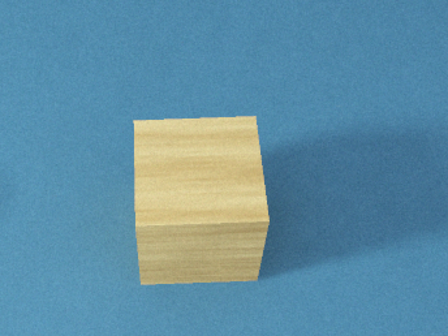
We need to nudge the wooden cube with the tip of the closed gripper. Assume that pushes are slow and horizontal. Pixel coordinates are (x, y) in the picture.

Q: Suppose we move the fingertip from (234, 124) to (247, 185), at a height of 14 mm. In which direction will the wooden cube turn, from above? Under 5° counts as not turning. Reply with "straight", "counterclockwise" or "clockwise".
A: clockwise
